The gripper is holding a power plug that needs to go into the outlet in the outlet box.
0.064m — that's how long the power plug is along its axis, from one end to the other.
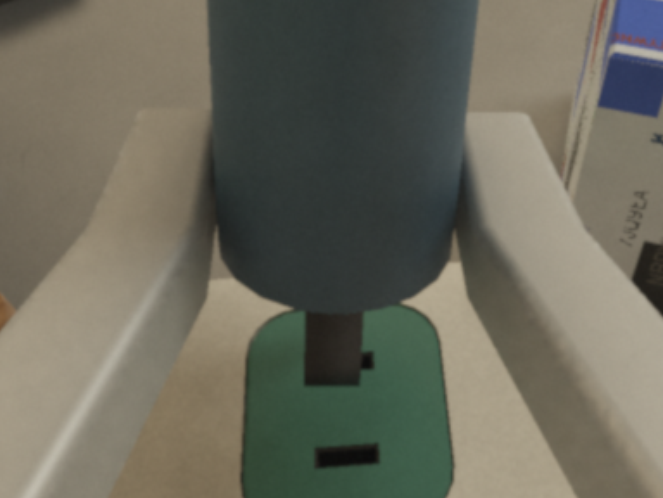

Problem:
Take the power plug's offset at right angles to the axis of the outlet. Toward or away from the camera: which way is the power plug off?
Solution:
Away from the camera
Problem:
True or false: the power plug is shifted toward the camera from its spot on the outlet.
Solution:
False
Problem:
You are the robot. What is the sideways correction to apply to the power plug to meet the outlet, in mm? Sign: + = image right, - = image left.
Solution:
+0.7 mm
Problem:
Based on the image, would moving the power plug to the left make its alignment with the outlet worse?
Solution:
Yes
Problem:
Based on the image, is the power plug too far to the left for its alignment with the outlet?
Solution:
Yes
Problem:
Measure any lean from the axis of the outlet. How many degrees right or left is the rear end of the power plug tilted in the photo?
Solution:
7° right.
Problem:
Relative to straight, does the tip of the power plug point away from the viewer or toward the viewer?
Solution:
toward
